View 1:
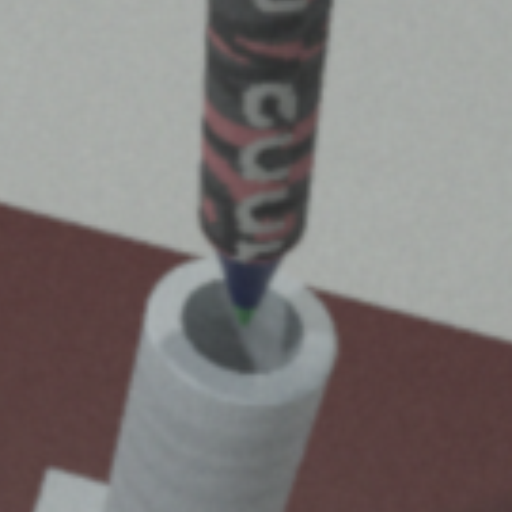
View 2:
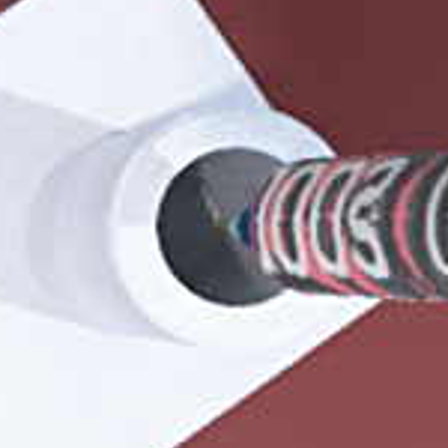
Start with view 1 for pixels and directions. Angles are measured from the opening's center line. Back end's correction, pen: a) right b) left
a

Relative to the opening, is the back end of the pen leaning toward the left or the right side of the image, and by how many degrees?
Toward the left side, 6 degrees

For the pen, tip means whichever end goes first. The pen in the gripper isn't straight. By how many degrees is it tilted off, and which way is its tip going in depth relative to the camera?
9°, tip away from the camera

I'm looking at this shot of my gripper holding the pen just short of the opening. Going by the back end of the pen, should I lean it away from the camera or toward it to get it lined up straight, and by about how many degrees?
Away from the camera, 9°

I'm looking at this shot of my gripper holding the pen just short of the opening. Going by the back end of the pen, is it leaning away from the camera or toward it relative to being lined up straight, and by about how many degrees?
Toward the camera, 9°
